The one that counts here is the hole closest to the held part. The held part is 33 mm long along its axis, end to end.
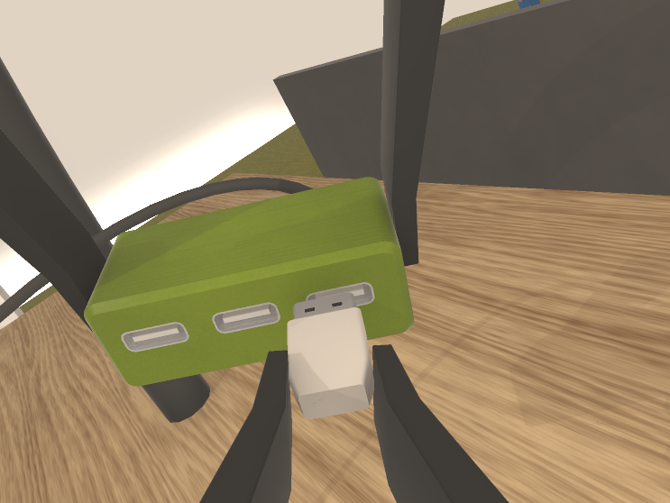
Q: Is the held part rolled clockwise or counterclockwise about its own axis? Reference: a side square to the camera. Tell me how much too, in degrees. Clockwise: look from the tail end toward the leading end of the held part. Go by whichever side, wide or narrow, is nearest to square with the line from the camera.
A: counterclockwise, 8 degrees

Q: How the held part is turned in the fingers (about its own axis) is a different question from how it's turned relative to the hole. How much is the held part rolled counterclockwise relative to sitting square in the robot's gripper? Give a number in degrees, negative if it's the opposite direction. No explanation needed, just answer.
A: 10

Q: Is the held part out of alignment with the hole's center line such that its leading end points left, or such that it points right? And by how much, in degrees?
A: 0 degrees

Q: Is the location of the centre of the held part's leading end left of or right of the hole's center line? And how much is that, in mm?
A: left, 4 mm

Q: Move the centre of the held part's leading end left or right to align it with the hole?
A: right

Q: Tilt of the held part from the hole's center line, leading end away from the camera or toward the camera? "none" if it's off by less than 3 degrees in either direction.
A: none
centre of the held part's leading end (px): [324, 305]
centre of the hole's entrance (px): [340, 298]
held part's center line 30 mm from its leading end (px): [333, 391]
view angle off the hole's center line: 41 degrees
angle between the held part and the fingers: 17 degrees
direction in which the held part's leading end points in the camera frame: [-0.05, -0.53, 0.85]
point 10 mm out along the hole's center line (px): [343, 323]
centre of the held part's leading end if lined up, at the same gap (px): [340, 301]
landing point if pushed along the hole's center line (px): [324, 302]
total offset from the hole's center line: 4 mm
